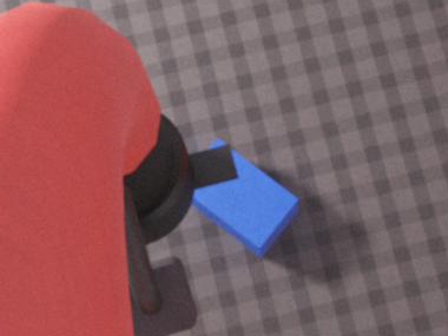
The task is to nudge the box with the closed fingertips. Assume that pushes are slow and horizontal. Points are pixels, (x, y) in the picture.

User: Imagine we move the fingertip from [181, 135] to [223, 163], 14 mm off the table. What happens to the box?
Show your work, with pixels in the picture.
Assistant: In the picture, it goes mostly right.
The center of mass is at [239, 199].
The push's line passes above the center of mass.
Pushing right, above the center of mass, turns it clockwise.
Answer: It slides, and turns clockwise by about 10° (seen from above).
